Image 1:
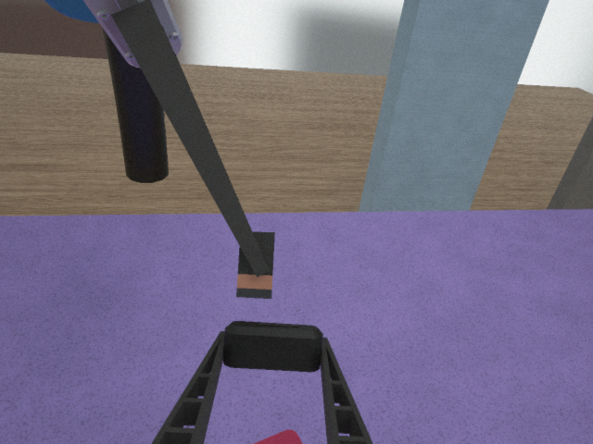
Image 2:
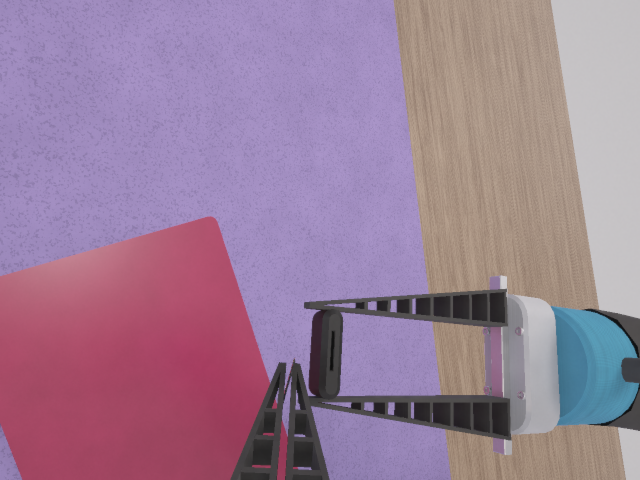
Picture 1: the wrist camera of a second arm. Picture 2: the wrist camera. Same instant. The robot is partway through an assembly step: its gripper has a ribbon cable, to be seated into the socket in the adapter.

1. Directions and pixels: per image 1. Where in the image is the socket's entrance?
[277, 325]

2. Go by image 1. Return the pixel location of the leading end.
[253, 298]

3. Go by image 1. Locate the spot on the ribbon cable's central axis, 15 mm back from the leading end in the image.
[255, 263]

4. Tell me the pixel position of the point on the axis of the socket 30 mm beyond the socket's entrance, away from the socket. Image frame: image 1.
[283, 250]

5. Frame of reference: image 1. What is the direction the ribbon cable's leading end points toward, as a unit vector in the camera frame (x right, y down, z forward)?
[-0.04, 0.99, -0.13]

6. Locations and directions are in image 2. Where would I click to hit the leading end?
[289, 376]

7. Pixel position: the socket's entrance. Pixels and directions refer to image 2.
[332, 350]

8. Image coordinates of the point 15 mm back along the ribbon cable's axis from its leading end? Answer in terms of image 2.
[288, 380]

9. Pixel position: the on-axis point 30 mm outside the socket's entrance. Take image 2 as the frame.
[362, 353]

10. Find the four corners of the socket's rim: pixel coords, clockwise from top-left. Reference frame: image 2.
[332, 331], [334, 331], [332, 370], [330, 370]

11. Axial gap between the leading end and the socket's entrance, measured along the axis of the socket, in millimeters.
3.5 mm

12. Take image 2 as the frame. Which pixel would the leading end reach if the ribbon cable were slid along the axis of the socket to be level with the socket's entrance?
[286, 375]

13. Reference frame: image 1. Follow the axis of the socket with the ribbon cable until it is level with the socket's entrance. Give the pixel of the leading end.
[253, 305]

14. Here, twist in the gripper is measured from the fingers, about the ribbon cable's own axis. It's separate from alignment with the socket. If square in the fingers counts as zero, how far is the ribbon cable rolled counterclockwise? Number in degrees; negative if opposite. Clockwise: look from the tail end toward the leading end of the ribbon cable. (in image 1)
-12

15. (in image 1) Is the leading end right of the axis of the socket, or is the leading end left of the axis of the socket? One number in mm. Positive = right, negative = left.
-10.5

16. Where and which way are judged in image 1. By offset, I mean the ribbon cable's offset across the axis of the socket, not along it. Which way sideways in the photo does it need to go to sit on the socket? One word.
right

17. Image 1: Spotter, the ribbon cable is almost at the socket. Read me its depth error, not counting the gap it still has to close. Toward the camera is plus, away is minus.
-20.0 mm

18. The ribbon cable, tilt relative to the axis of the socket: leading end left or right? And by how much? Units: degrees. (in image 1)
1 degree right

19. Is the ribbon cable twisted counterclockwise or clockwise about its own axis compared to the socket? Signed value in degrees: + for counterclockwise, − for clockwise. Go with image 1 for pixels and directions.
-12

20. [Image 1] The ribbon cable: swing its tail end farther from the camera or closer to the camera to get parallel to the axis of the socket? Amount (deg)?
17 degrees closer

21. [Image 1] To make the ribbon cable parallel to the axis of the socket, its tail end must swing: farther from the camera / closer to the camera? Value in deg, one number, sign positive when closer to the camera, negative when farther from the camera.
17

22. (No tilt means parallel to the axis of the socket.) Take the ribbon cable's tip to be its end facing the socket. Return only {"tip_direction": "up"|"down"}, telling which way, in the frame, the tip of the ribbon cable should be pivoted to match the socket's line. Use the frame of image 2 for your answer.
{"tip_direction": "down"}
